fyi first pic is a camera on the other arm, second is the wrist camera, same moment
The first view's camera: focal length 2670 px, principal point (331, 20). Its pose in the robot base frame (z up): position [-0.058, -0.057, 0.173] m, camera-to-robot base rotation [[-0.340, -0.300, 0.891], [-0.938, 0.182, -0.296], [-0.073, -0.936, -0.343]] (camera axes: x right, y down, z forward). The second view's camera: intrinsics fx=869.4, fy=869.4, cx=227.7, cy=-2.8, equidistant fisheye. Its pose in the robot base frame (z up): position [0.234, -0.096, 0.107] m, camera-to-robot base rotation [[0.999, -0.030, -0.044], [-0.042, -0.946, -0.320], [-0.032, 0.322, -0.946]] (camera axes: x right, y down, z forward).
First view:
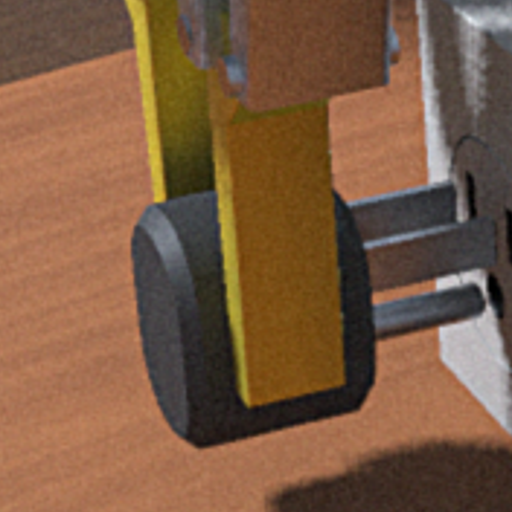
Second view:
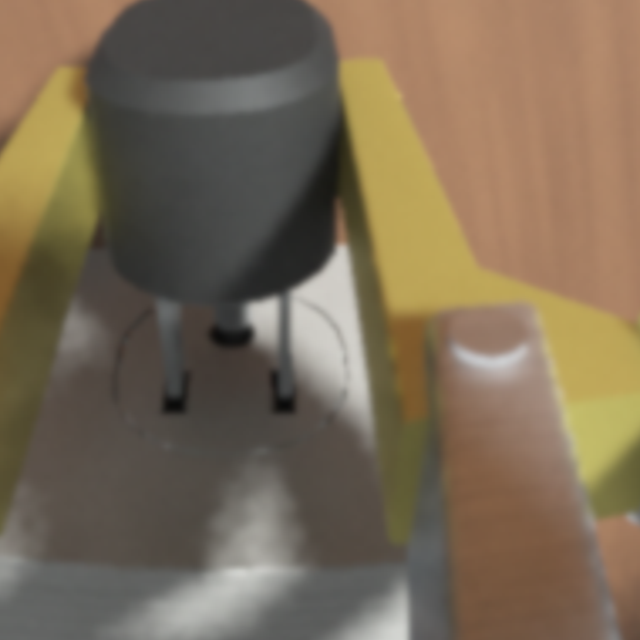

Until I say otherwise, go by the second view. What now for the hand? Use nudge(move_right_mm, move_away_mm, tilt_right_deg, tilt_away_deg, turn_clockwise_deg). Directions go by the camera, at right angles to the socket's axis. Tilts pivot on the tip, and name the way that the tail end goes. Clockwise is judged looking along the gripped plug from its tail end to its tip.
nudge(-0.3, 0.0, 0, 0, 0)
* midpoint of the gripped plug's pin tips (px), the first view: (477, 257)
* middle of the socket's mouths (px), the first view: (493, 255)
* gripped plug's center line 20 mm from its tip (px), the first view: (330, 291)
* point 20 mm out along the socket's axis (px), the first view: (346, 288)
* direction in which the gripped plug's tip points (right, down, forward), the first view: [0.94, -0.19, 0.30]
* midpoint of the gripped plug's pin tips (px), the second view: (232, 351)
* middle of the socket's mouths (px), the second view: (230, 363)
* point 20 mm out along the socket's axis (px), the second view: (223, 232)
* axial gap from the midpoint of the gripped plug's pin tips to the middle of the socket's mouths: 2.1 mm
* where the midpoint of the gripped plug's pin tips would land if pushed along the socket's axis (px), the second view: (232, 363)
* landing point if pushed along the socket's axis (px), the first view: (492, 254)
